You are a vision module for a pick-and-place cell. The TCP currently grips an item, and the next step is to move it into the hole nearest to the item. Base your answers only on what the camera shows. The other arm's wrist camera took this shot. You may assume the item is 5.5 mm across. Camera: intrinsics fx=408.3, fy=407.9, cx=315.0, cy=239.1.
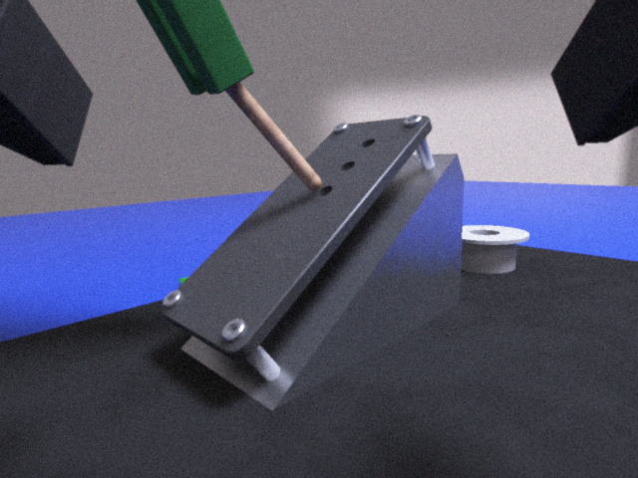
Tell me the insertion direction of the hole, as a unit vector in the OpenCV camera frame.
[0.43, 0.72, 0.54]
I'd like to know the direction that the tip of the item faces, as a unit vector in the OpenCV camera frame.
[0.63, 0.72, 0.30]
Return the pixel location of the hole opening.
(324, 191)
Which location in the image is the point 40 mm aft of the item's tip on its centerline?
(239, 94)
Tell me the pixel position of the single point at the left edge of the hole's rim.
(317, 195)
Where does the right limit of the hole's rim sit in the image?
(332, 187)
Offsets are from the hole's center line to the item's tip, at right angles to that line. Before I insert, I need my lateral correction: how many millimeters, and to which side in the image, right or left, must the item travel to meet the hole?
1.5 mm, right
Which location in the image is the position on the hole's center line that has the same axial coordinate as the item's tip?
(323, 187)
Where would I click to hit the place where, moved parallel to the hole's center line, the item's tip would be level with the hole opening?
(320, 192)
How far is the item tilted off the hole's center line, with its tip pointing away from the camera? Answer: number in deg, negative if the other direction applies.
-15
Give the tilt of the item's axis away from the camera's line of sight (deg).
78°
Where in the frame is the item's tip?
(318, 189)
